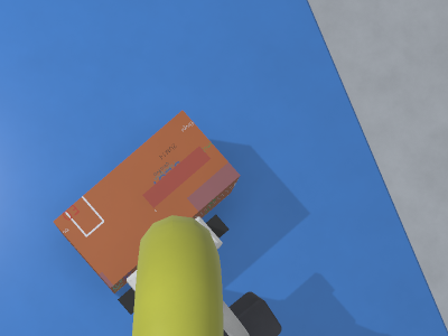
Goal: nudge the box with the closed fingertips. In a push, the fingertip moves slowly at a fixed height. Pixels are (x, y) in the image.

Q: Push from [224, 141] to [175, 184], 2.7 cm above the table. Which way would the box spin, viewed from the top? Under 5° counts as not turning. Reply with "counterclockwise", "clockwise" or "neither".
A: neither
